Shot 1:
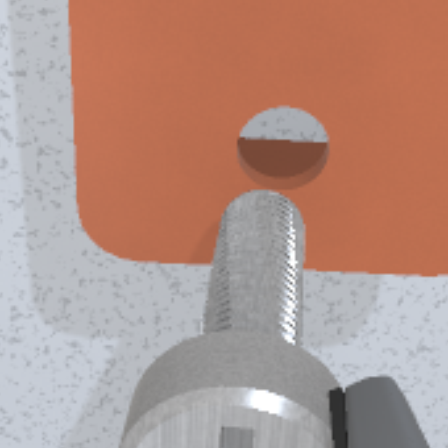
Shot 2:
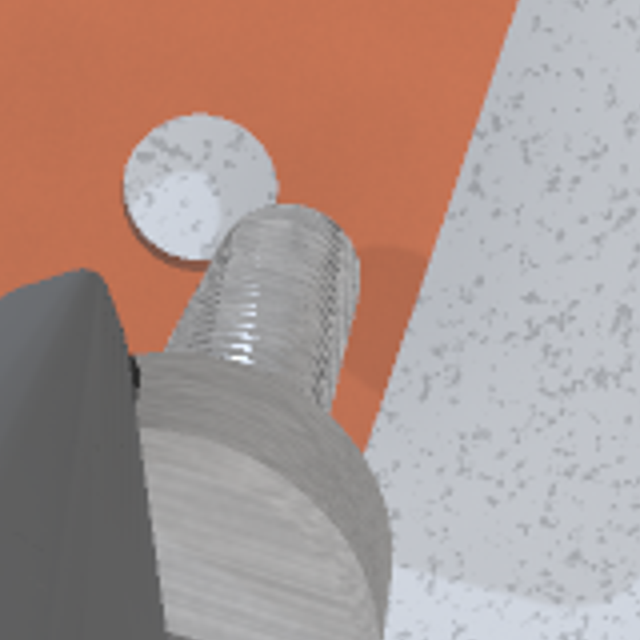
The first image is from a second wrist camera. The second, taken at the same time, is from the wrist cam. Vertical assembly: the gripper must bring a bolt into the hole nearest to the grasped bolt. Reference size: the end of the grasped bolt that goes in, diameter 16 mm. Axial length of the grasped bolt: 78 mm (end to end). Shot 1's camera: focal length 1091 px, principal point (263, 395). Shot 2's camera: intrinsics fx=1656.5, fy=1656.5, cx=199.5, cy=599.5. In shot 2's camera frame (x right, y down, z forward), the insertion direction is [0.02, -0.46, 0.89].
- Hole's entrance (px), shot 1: (283, 149)
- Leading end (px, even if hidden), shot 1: (262, 227)
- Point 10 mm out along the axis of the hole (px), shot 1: (284, 177)
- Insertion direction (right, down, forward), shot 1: [-0.02, -0.66, 0.75]
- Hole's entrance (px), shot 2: (199, 194)
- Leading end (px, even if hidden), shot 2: (287, 273)
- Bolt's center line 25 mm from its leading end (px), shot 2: (255, 358)
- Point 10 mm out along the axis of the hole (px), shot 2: (197, 217)
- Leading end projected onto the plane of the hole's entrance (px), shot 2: (285, 248)
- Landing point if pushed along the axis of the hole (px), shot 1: (261, 198)
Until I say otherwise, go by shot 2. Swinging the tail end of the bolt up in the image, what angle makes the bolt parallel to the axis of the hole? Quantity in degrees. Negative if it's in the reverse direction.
2.3
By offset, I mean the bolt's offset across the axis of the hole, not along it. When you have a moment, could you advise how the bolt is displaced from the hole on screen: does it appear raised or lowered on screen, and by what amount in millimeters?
Lowered, 5.9 mm
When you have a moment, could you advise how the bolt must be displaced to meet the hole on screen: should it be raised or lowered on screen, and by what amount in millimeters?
Raised, 5.9 mm
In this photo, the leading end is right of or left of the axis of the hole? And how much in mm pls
9.5 mm right
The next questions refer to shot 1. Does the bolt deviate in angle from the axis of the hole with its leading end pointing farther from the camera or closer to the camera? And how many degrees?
7.8 deg farther
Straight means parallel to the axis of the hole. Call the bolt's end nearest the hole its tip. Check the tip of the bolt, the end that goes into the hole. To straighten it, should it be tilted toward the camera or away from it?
Toward the camera
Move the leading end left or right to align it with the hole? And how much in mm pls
4.5 mm right
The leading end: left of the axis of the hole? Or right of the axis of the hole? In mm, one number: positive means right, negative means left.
-4.5
